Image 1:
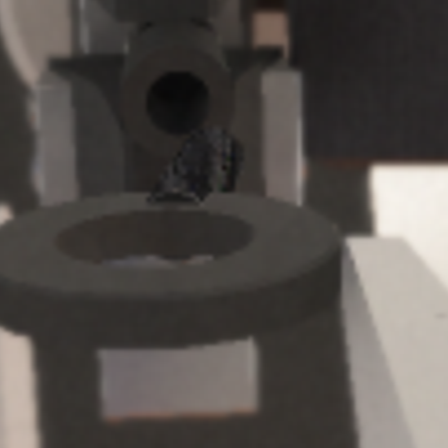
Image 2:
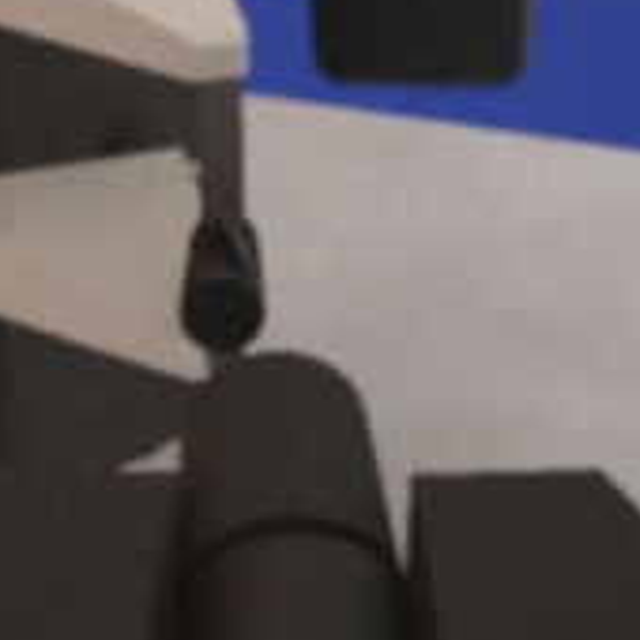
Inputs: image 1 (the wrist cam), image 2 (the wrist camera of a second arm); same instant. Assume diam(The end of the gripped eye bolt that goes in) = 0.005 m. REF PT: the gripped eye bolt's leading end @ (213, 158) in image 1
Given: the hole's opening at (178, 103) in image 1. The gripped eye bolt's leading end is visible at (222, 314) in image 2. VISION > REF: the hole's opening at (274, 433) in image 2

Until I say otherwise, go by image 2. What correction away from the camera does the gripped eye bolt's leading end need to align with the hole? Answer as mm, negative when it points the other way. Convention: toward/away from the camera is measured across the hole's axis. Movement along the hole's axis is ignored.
2.4
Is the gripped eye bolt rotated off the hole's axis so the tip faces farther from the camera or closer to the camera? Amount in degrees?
10° closer
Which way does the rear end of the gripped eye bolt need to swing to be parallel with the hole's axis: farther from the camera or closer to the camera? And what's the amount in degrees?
10° closer
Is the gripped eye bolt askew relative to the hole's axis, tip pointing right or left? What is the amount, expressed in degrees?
0°
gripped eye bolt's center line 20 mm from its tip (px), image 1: (171, 232)
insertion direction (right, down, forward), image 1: [0.02, -0.31, 0.95]
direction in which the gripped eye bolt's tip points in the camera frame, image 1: [0.20, -0.30, 0.93]
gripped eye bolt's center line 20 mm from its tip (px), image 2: (224, 239)
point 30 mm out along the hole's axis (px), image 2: (254, 217)
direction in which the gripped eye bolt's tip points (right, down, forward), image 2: [-0.01, 0.09, -1.00]
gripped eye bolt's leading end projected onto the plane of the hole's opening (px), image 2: (224, 393)
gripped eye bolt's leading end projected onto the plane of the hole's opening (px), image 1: (207, 131)
